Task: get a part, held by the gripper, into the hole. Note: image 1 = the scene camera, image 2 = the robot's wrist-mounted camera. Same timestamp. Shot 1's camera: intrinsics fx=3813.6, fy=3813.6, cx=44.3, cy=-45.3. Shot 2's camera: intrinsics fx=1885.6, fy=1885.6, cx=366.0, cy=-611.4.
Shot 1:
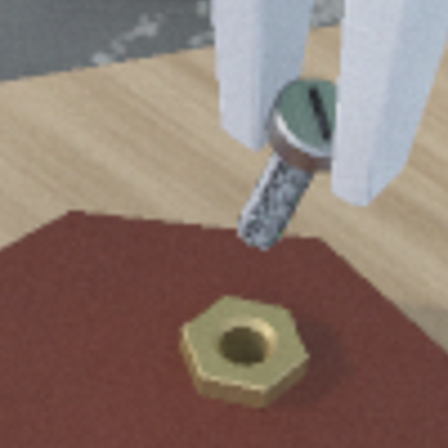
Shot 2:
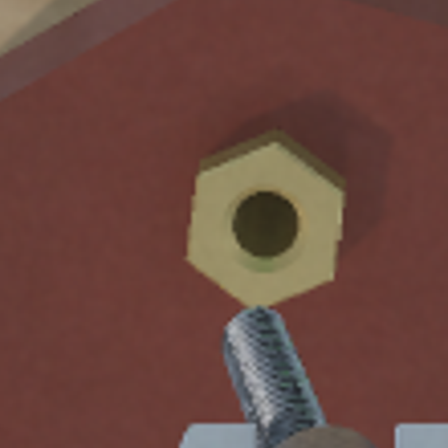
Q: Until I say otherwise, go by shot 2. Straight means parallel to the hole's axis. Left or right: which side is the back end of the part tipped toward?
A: Right
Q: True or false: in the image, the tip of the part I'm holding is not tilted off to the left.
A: False
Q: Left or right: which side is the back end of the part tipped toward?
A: Right
